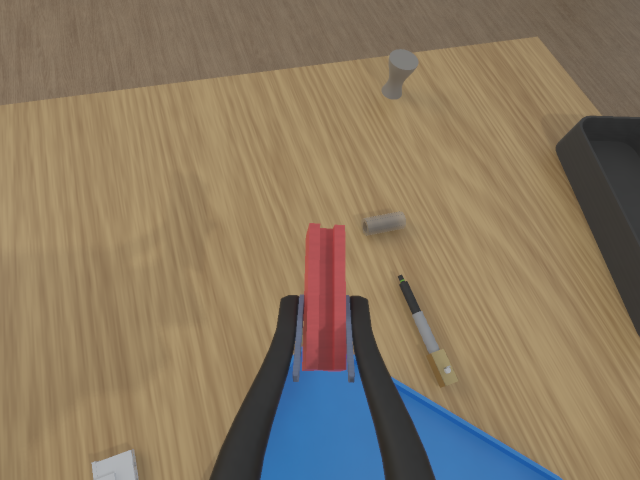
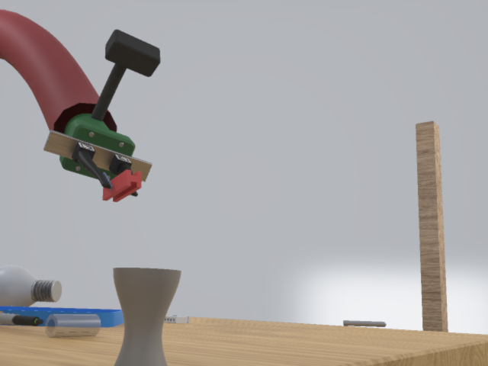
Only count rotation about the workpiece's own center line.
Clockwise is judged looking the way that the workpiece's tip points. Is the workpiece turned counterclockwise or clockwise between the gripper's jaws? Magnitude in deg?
clockwise, 8.2 degrees
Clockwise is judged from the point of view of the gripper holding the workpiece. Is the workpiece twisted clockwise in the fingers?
yes
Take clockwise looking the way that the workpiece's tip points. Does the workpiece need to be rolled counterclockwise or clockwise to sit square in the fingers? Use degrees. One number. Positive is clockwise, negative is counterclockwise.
-8.2
